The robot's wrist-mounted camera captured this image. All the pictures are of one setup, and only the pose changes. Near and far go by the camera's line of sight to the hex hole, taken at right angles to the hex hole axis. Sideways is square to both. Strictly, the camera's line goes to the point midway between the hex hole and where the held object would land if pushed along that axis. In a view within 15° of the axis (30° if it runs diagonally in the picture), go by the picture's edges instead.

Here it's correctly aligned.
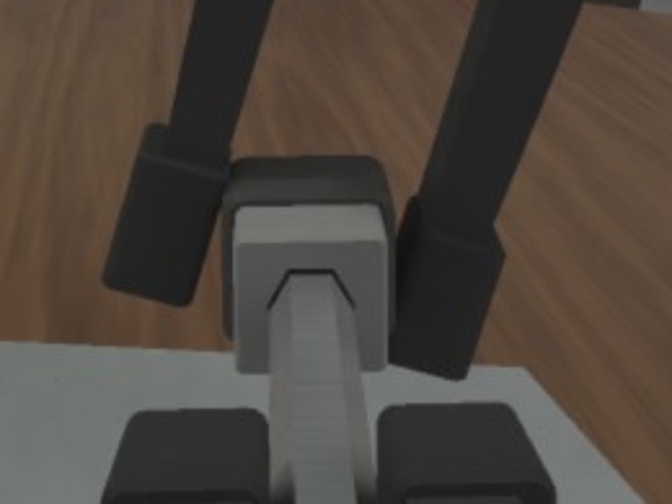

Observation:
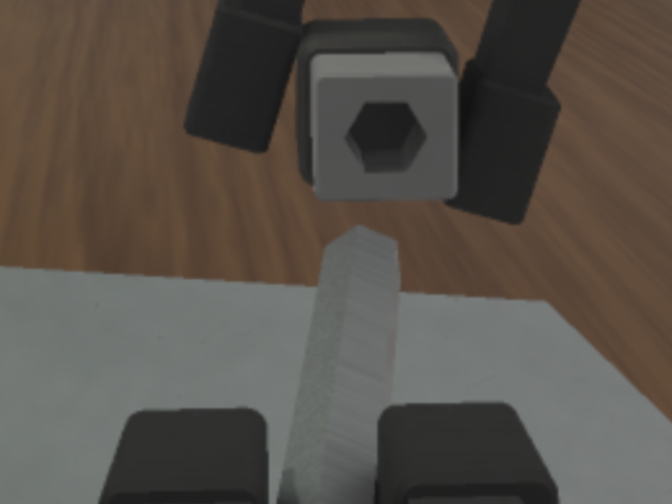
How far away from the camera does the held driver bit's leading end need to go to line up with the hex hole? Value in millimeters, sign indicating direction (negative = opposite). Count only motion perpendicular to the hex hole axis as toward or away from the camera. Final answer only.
-7
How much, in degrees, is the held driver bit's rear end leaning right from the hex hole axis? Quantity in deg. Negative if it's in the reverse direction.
-8
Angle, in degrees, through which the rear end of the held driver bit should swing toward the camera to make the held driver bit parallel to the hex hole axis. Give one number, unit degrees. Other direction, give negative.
6

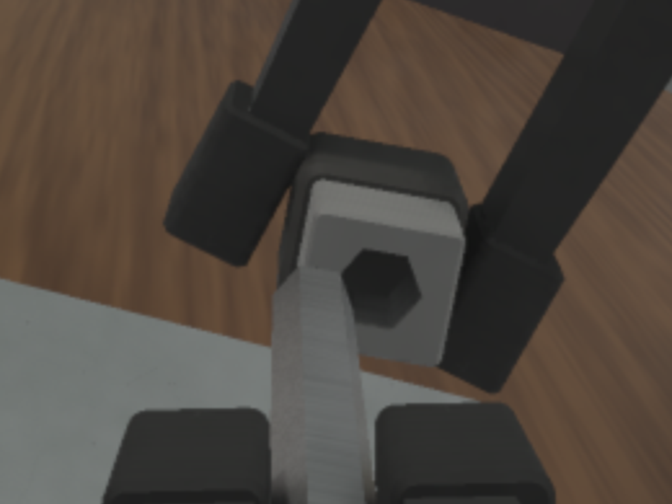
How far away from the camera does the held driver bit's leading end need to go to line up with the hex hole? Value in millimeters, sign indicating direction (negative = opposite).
0
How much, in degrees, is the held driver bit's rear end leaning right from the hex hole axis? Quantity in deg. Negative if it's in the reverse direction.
1
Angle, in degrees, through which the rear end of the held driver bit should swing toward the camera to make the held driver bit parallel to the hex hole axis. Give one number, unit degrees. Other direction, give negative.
1

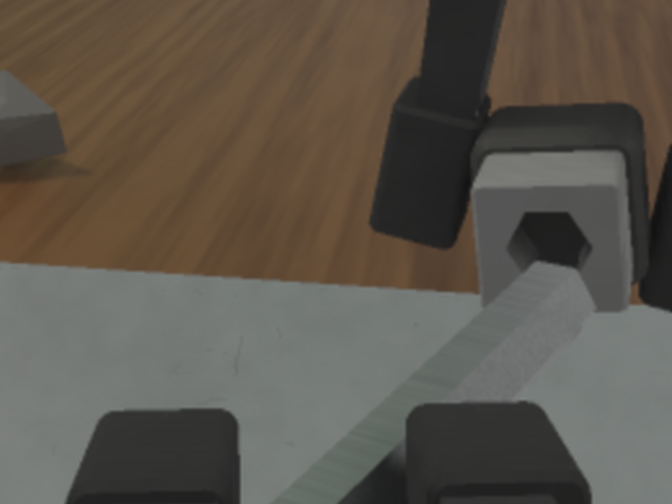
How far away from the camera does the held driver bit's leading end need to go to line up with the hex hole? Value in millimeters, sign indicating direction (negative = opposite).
0
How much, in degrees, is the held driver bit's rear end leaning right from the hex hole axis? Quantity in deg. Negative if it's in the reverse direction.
-16
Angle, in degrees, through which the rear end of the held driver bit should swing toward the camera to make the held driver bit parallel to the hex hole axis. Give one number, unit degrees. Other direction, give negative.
6

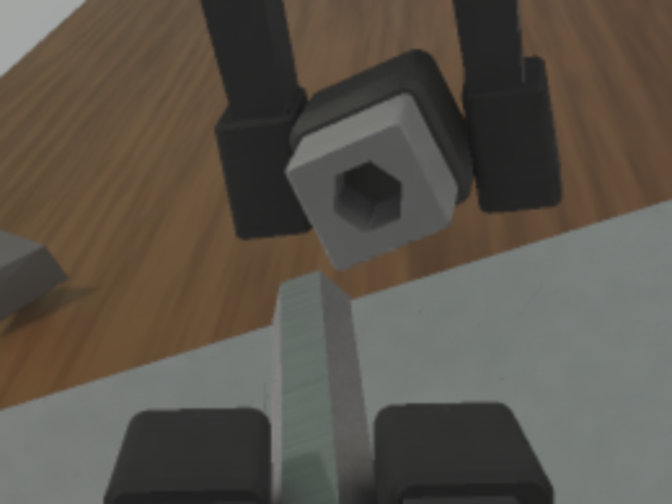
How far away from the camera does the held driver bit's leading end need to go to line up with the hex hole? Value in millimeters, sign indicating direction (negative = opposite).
-2
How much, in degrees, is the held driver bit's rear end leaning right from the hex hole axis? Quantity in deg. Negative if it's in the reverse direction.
9
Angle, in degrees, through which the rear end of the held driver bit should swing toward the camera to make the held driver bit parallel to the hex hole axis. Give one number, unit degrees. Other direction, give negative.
-8

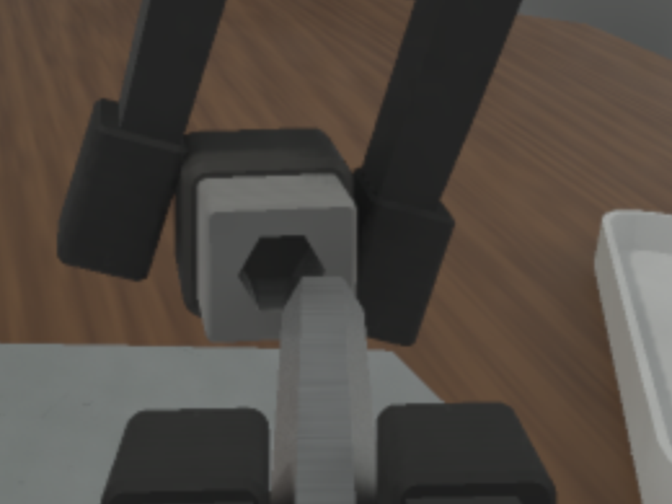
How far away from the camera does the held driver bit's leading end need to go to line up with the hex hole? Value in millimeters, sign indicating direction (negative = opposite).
-4
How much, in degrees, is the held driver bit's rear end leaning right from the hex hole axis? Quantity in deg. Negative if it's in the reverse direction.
-8
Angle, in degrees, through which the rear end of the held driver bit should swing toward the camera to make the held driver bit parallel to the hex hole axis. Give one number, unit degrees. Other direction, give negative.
-4

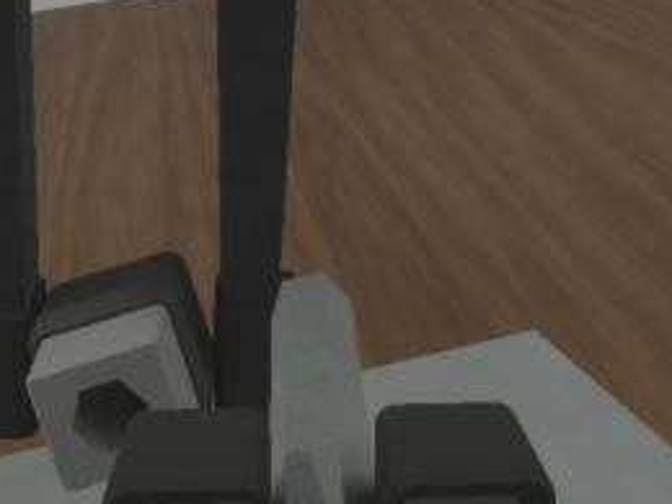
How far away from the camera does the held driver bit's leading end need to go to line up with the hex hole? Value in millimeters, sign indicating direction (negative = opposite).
18
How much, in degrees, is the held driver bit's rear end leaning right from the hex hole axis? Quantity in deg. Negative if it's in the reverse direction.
0
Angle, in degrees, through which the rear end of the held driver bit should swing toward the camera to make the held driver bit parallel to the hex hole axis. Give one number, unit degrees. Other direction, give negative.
0

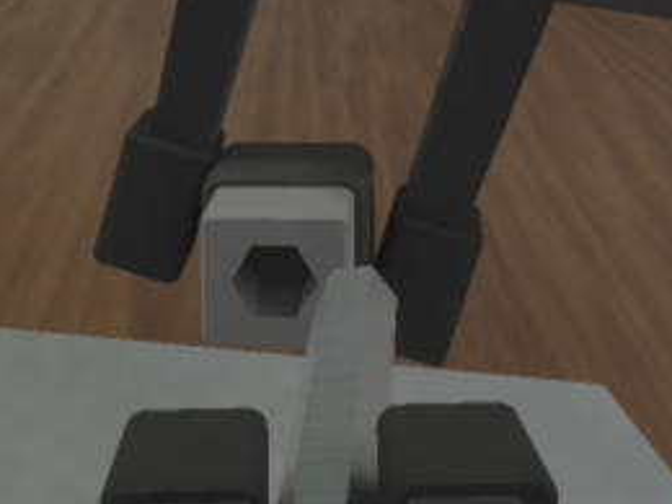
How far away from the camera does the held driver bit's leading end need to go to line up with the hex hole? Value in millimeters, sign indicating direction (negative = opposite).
2
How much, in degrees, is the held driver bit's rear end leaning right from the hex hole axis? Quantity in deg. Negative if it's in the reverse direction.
1
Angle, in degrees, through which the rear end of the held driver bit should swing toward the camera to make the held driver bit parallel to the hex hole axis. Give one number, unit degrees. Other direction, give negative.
2
